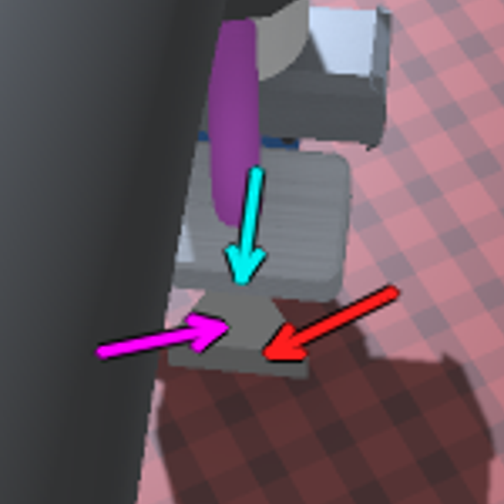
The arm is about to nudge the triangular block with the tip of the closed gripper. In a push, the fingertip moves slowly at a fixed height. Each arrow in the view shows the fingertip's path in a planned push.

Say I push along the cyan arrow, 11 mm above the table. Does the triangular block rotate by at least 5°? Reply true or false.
false
